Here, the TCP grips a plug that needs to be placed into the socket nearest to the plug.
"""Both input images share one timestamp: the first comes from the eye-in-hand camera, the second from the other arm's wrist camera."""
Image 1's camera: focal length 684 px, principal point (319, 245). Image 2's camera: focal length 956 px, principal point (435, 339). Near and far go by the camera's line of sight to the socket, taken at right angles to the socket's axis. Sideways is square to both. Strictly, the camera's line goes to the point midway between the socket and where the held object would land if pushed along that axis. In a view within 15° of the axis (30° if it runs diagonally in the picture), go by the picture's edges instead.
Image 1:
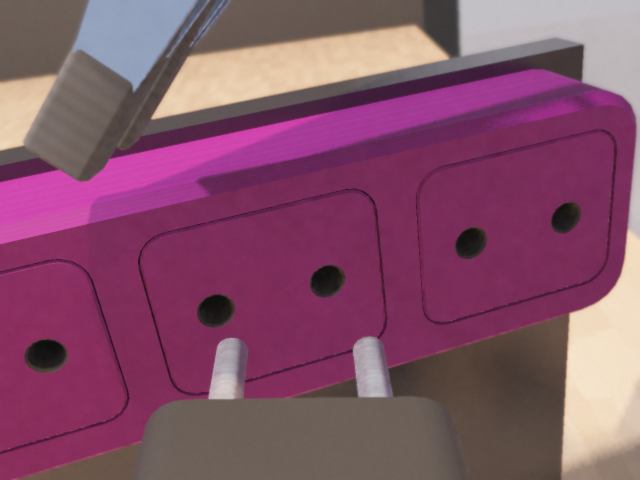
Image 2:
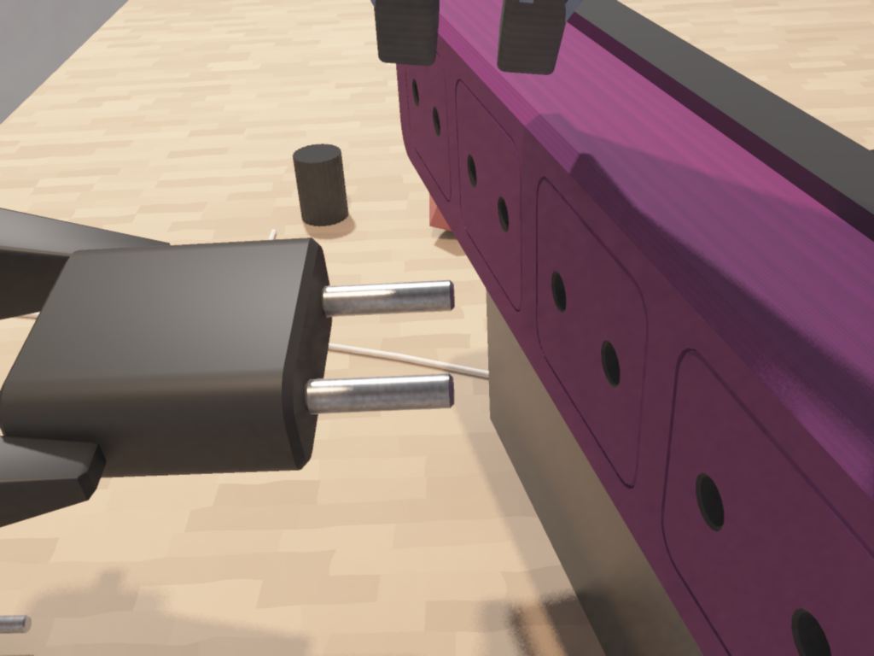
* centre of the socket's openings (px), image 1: (272, 295)
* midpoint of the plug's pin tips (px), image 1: (300, 347)
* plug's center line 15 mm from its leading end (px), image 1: (301, 423)
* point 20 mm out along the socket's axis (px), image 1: (306, 363)
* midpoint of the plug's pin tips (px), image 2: (453, 340)
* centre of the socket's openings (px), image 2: (582, 325)
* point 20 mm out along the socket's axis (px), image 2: (440, 352)
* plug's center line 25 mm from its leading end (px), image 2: (267, 349)
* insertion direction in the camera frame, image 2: [0.97, -0.18, 0.17]
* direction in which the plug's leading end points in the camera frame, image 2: [1.00, -0.05, -0.06]
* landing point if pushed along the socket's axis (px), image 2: (583, 316)
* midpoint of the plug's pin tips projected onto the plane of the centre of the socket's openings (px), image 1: (270, 288)

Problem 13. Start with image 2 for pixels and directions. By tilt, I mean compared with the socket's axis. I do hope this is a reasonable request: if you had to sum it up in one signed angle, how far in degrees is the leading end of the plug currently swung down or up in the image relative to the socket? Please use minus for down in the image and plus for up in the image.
-8°

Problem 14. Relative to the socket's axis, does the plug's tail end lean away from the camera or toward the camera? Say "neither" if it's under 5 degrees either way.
away

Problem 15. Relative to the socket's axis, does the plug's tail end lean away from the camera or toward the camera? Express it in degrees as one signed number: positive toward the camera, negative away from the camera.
-14

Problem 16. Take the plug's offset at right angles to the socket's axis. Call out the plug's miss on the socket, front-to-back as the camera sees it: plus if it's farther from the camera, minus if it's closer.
-0.8 mm

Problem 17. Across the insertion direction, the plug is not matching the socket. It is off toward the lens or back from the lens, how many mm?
Toward the lens, 0.8 mm.

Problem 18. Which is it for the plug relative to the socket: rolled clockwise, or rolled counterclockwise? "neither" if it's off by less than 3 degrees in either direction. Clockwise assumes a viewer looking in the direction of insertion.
clockwise

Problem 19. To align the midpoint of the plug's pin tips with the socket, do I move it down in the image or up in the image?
down

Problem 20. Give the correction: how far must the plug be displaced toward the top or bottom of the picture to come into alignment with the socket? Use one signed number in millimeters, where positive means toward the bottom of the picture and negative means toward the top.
+1.3 mm
